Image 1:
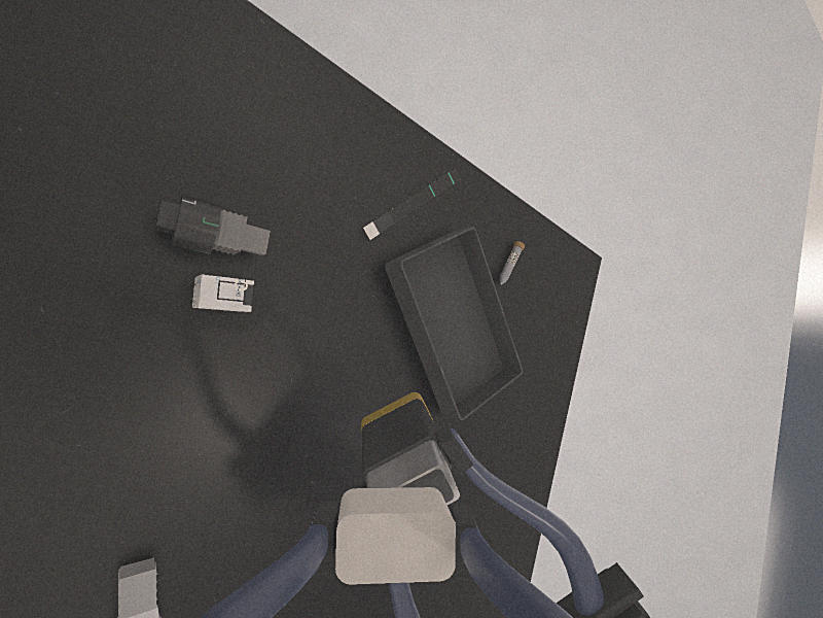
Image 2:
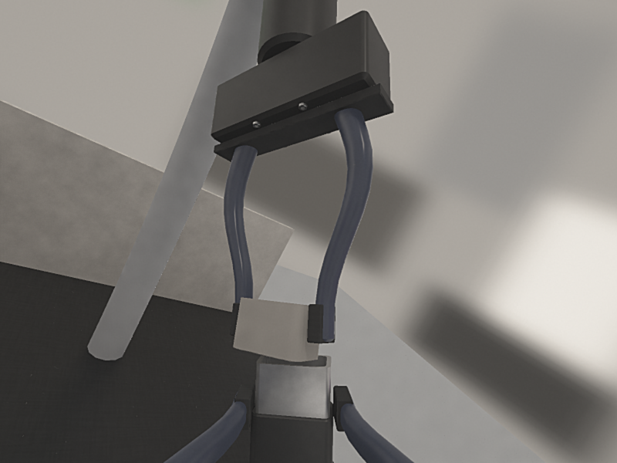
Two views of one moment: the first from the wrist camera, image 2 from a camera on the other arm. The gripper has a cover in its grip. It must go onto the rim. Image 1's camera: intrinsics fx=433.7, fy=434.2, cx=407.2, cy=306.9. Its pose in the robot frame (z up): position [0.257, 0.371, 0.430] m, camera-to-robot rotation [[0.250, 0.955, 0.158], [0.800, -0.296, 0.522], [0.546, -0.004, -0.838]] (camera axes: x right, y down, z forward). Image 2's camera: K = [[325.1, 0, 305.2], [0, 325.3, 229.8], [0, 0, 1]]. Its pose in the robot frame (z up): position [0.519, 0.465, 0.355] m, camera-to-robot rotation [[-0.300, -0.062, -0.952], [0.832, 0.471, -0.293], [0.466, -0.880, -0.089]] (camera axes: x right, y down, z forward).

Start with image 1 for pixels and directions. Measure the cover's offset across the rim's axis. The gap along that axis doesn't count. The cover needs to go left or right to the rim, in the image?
Right
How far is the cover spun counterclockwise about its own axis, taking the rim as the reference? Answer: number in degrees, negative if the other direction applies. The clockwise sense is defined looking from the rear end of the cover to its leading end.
-29
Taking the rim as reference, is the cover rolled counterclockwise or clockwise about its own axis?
Clockwise
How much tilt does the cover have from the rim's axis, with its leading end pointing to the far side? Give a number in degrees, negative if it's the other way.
11
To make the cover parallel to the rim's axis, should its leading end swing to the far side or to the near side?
Near side
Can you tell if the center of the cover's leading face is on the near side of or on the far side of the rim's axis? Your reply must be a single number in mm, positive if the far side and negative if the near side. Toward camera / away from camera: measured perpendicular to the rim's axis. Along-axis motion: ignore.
3.5
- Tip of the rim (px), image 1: [413, 500]
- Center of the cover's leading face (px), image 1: [392, 517]
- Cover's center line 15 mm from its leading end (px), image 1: [394, 534]
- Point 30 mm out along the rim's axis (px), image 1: [424, 550]
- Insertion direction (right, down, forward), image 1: [-0.11, -0.13, 0.98]
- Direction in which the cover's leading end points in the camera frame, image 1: [-0.10, 0.06, 0.99]
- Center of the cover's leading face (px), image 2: [274, 353]
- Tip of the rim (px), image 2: [295, 359]
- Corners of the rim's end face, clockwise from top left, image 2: [263, 351], [331, 355], [330, 368], [255, 363]
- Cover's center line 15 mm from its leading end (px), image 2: [278, 322]
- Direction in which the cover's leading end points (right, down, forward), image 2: [-0.11, 0.97, -0.22]
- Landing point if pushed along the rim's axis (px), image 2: [274, 358]
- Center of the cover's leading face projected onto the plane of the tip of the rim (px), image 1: [391, 513]
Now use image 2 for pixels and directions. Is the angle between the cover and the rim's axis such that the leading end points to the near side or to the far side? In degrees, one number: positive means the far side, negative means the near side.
-9
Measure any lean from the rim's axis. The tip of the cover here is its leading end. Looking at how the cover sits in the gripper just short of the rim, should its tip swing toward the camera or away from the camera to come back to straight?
Its tip should swing 9° away from the camera.
